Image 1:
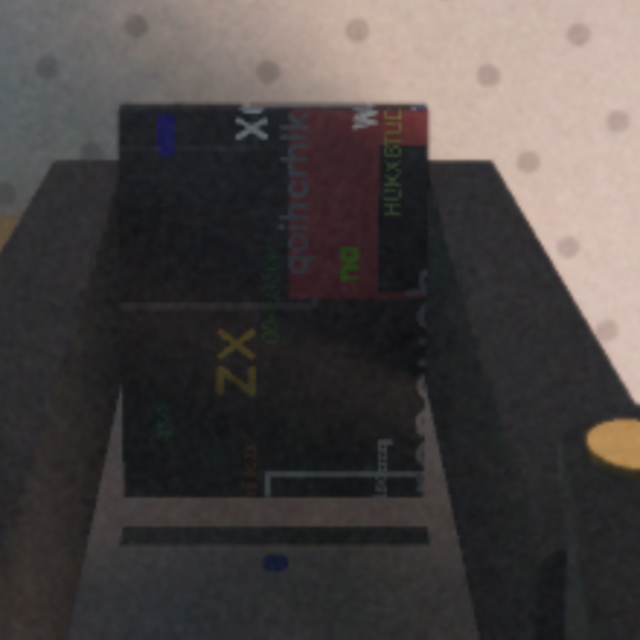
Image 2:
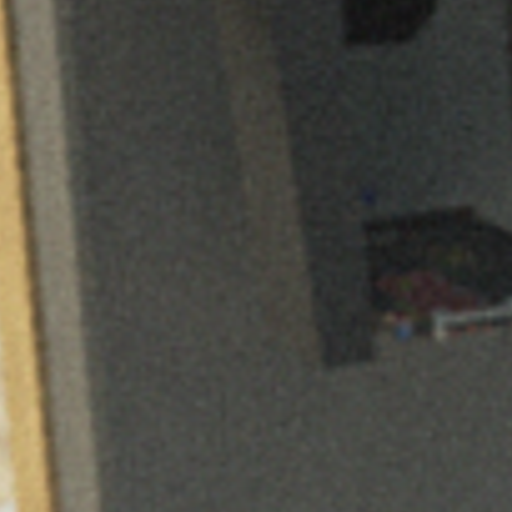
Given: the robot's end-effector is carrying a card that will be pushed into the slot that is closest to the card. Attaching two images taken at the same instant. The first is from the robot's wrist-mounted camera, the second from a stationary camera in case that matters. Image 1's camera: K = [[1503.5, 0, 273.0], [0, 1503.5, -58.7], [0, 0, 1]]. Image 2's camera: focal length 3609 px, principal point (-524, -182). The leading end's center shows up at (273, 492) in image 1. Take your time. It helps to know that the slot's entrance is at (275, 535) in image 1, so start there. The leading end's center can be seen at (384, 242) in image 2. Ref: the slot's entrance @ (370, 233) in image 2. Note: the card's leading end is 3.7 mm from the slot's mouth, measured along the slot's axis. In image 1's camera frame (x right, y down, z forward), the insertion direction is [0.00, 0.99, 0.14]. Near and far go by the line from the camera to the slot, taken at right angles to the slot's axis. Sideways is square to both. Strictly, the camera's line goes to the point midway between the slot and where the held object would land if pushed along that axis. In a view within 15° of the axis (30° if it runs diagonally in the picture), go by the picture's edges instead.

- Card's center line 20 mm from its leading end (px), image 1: (273, 254)
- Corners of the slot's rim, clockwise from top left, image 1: (123, 525), (427, 525), (431, 545), (119, 545)
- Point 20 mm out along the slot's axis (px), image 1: (275, 299)
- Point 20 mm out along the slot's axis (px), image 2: (443, 277)
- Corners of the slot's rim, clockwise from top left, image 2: (262, 236), (475, 204), (477, 231), (264, 263)
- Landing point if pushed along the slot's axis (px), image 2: (371, 235)
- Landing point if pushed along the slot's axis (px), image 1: (273, 534)

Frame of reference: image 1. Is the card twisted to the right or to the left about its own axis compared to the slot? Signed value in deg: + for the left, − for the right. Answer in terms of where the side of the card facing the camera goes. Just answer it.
0

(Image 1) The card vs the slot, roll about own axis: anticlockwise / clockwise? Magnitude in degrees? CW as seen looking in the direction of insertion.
0°
